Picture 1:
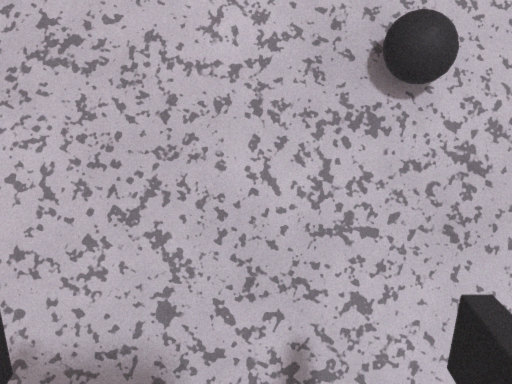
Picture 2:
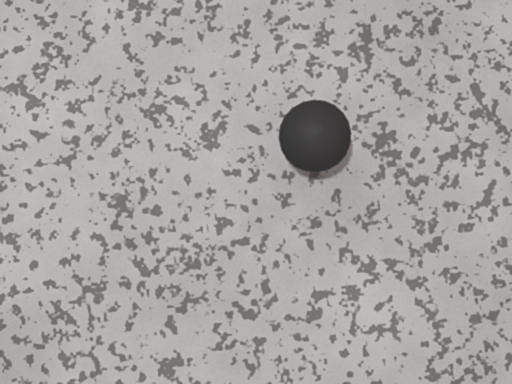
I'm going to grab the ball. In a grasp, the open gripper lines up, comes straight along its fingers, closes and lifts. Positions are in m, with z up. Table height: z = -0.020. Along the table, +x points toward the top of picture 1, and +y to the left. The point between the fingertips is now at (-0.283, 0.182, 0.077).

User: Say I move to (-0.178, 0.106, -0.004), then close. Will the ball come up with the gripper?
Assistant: Yes.

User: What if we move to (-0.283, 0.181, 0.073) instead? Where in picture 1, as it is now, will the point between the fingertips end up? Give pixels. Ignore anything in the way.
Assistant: (240, 333)
